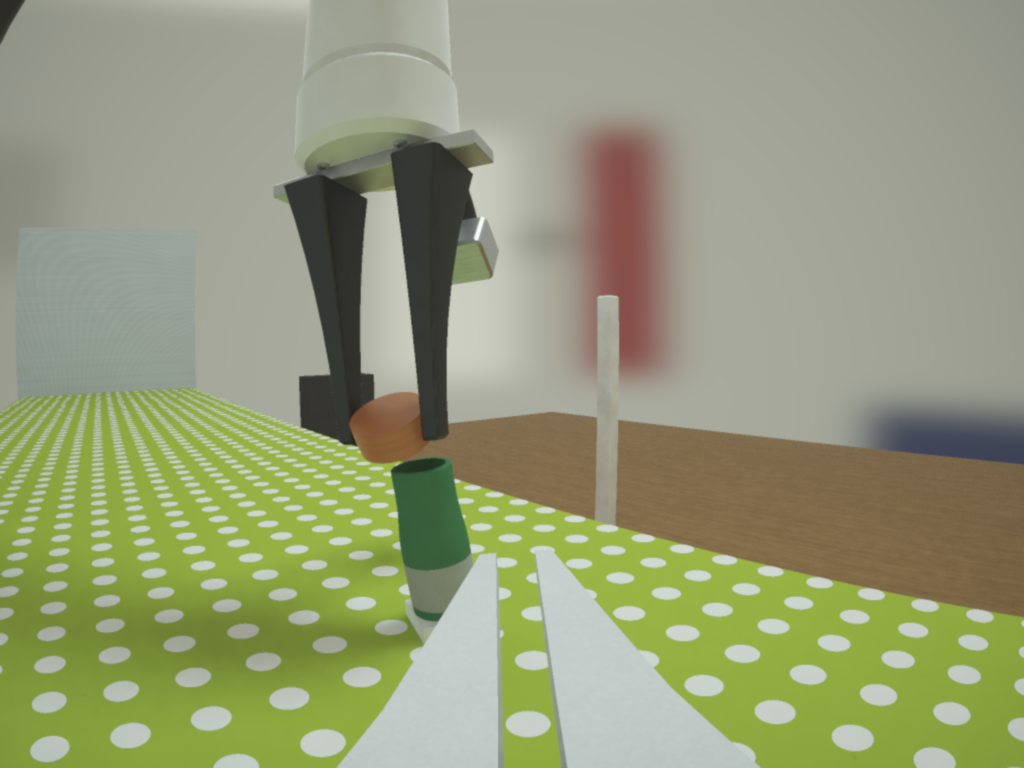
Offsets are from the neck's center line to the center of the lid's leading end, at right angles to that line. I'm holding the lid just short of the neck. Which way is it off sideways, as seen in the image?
Left.
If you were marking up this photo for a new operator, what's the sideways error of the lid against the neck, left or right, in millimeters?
Left, 7.2 mm
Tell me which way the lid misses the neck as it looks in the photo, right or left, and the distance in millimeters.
Left, 7.2 millimeters
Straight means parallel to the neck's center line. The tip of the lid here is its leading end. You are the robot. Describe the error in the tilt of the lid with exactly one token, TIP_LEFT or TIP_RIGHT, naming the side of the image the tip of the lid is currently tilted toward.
TIP_RIGHT
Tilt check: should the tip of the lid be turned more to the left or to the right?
left
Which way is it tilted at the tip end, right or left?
right
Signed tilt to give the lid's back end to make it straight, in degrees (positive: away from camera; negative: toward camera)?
+20°
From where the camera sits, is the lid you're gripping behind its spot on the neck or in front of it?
Behind
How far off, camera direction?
3.9 mm too far from the camera.
